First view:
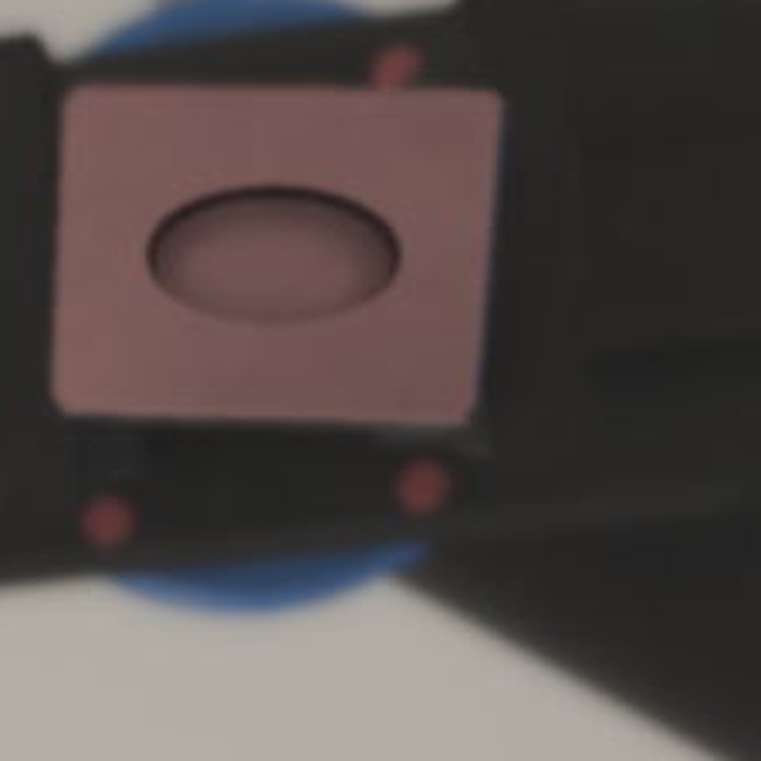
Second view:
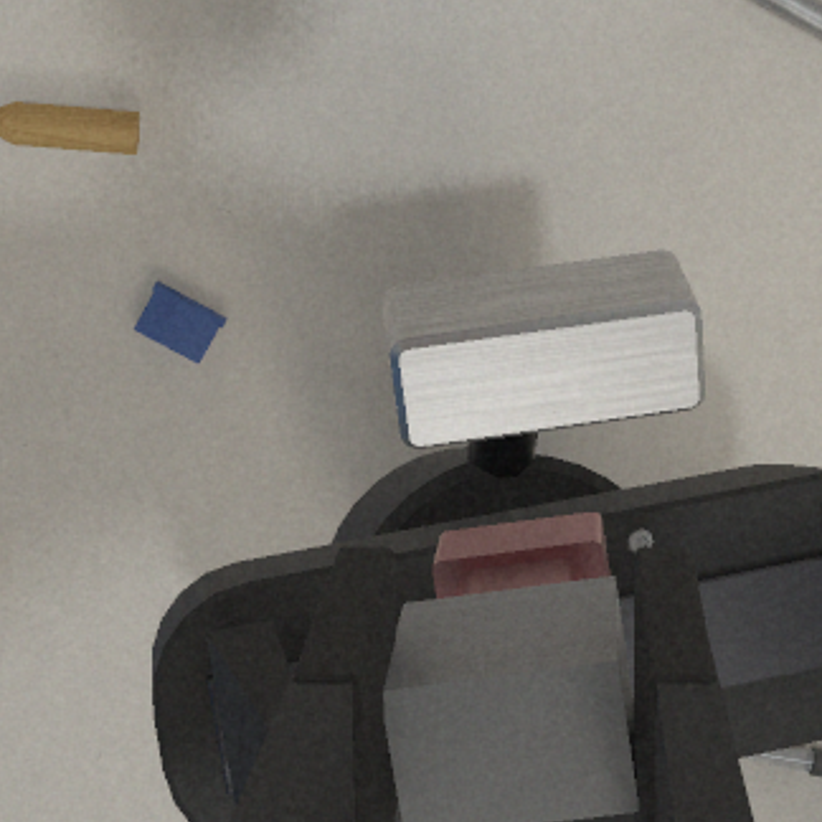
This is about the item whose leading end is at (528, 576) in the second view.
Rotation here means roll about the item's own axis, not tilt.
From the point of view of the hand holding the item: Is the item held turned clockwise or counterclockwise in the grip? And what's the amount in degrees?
8 degrees counterclockwise

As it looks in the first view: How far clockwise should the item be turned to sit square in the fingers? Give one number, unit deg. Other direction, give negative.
-8

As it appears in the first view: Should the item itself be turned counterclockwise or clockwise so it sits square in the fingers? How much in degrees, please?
8 degrees counterclockwise

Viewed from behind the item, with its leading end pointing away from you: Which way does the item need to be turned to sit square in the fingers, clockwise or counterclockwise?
clockwise
